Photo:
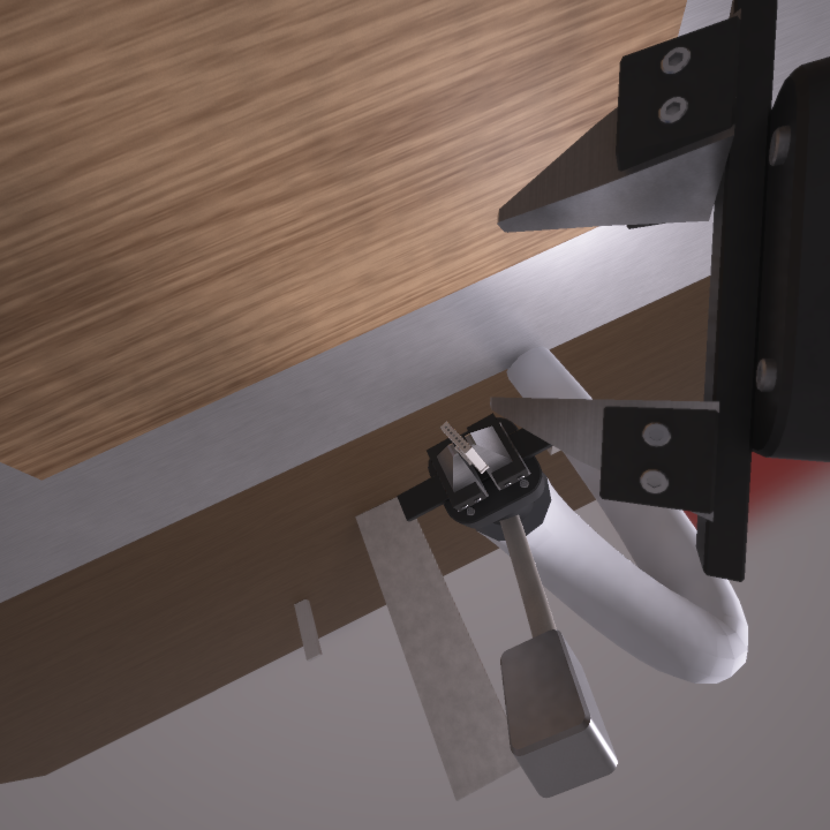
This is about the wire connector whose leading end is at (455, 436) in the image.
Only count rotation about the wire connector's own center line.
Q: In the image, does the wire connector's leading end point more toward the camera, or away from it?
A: Toward

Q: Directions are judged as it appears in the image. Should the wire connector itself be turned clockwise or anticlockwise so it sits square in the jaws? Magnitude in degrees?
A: 15° clockwise

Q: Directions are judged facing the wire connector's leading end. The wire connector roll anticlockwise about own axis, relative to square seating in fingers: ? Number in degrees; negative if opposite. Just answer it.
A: 15
